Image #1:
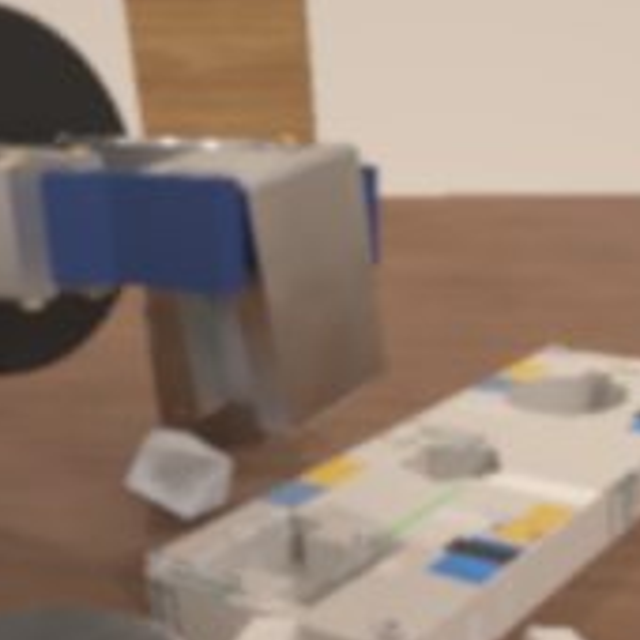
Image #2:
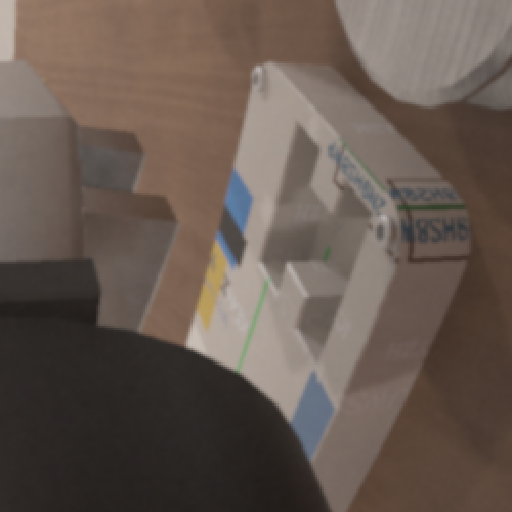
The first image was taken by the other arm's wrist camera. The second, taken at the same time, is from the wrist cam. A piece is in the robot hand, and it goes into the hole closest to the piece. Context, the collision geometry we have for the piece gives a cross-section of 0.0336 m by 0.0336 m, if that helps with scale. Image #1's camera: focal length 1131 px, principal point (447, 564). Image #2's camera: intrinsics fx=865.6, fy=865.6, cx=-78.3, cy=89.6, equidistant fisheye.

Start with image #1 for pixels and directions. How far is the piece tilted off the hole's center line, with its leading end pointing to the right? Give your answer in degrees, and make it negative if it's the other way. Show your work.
Leading end at (282, 395)
50 mm back along its center line: (238, 159)
If it were straight, that would be at (258, 154)
The difference has a component of 19.7 px to the left
At about 5.1 px/mm, that's 19.7 / 5.1 = 3.9 mm
Its tail end leans asin(3.9 / 50) = 4° that way, so its leading end points to the right
Answer: 4
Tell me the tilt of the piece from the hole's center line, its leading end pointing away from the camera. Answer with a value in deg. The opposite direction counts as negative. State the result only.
4
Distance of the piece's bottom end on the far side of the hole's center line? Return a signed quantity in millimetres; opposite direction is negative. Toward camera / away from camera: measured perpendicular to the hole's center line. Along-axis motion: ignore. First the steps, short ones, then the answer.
Image #1: leading end at (282, 395), hole at (298, 554)
Image #2: leading end at (136, 246), hole at (308, 241)
Let g be the gap along the axis, d the offset away from image #1's camera, and s the offset to the right in image #1
s ≈ -0.1 mm
In image #1 it looks 35.2 mm out along the axis: 0.9 g + 0.43 d = 35.2
In image #2 it looks 0.7 mm across the axis (down is positive): 0.99 d + 0.13 s = 0.7
Solving: g = 38.8 mm, d = 0.7 mm
Answer: 0.7
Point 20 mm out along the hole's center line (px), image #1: (290, 475)
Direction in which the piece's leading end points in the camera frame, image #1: [0.09, 0.85, 0.52]
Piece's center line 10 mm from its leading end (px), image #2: (88, 241)
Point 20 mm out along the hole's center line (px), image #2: (222, 242)
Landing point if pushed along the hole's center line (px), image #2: (308, 244)
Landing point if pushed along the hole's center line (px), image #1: (298, 553)
